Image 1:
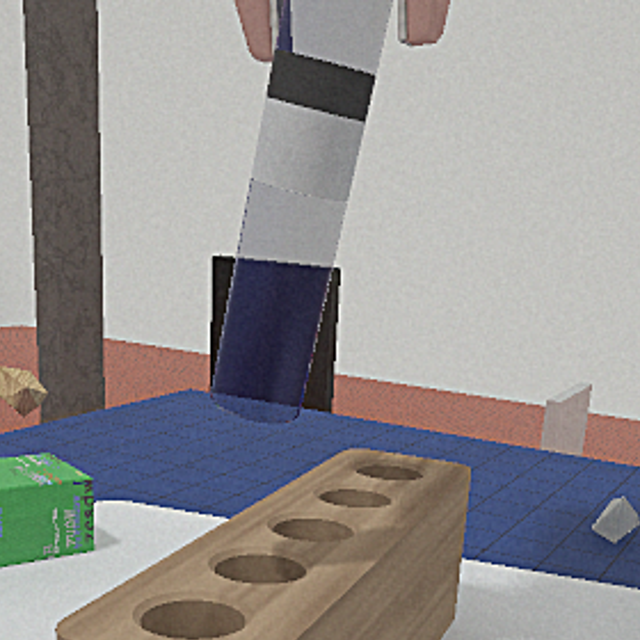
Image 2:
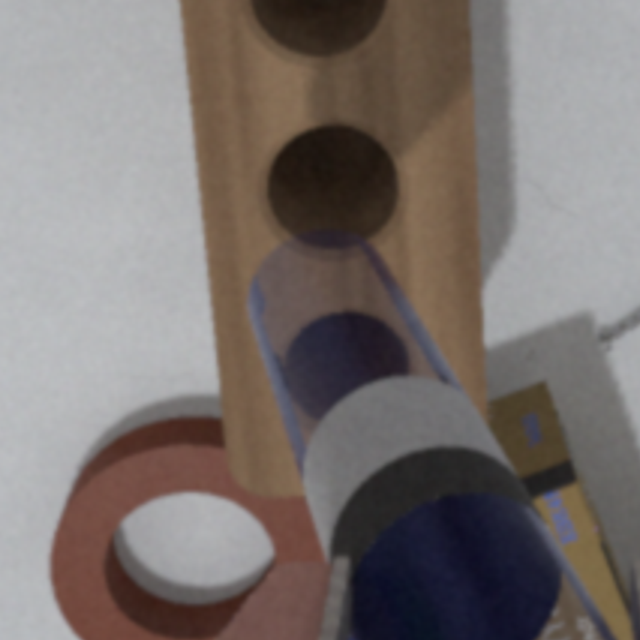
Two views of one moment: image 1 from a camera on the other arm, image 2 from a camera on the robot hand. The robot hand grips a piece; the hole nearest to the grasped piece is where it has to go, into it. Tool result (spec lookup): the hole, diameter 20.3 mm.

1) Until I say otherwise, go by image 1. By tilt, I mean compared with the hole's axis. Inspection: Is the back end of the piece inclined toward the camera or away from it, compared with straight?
The back end is inclined 5° toward the camera.
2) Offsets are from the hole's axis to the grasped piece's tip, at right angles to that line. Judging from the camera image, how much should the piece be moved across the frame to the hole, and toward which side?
2.6 mm toward the right
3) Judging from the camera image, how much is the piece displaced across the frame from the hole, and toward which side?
2.6 mm toward the left
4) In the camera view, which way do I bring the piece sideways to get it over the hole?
To the right
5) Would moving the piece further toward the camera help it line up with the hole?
No
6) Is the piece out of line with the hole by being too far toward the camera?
Yes
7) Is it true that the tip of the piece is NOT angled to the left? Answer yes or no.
no
